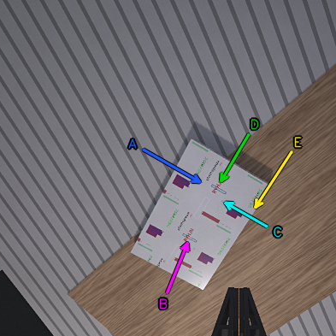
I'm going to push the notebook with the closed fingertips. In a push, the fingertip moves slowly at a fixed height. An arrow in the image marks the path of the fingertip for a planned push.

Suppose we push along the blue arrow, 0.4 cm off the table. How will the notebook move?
It slides, and turns clockwise by about 15° (seen from above).
